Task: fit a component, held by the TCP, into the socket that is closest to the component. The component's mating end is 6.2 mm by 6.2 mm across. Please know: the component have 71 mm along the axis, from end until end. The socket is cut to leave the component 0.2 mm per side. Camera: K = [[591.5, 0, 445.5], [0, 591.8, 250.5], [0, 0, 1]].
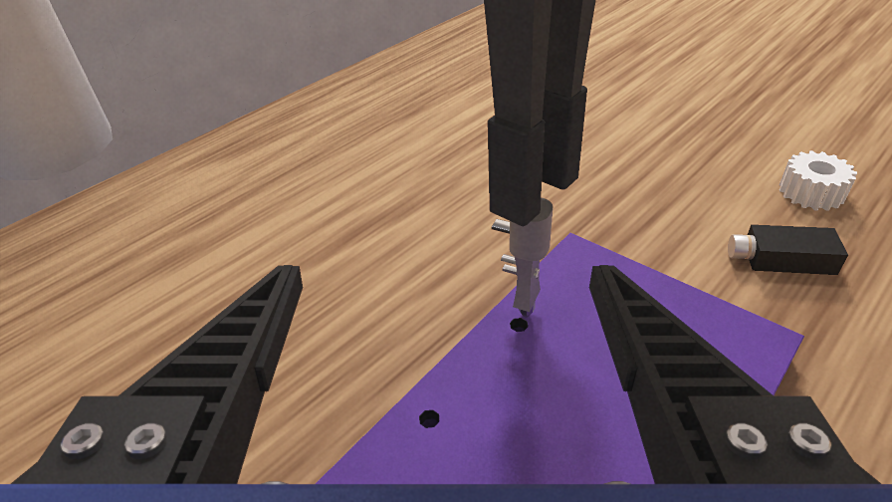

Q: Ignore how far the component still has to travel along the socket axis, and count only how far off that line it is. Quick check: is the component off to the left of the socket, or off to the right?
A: It's off to the right.
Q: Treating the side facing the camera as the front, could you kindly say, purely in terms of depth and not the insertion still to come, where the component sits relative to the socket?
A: Behind it
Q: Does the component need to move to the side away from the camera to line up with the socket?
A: No
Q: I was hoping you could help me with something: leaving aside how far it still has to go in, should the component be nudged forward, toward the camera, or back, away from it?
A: forward
